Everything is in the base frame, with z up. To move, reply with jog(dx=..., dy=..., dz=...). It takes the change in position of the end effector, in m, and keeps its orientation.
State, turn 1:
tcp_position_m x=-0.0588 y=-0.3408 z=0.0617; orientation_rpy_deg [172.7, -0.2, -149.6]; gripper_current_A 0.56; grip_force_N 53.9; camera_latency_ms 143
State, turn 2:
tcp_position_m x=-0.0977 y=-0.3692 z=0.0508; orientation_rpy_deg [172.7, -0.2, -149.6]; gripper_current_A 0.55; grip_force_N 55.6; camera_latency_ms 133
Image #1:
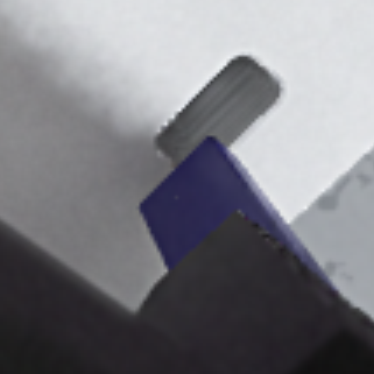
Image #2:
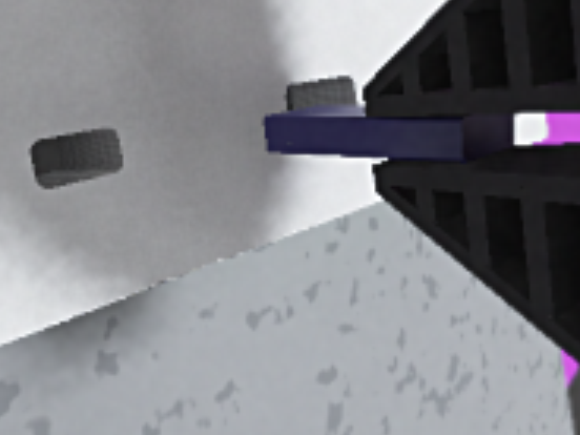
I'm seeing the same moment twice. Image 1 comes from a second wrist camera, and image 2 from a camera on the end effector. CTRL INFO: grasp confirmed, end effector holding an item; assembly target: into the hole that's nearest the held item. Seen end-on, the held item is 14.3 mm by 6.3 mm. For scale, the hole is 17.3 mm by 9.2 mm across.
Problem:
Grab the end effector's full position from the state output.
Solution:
x=-0.0977 y=-0.3692 z=0.0508
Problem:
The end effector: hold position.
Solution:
jog(dx=0.0000, dy=0.0000, dz=0.0000)
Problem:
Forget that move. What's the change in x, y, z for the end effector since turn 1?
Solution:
x=-0.0389 y=-0.0284 z=-0.0109
